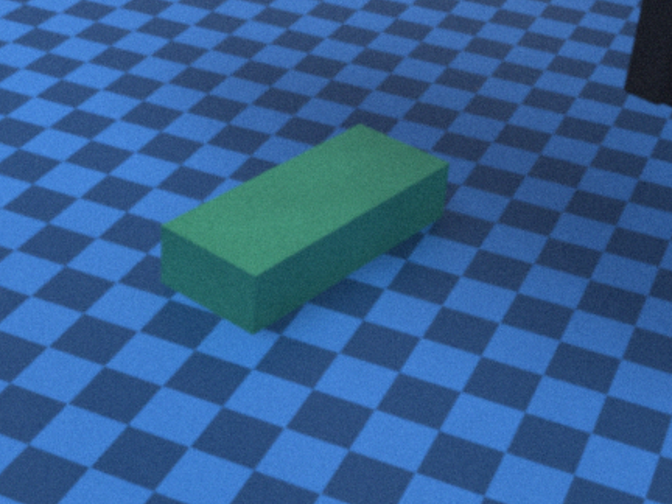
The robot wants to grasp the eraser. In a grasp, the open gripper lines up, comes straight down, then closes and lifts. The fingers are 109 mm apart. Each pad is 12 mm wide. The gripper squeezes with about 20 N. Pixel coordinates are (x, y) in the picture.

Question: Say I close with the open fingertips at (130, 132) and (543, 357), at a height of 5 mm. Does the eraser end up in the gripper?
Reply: Yes.
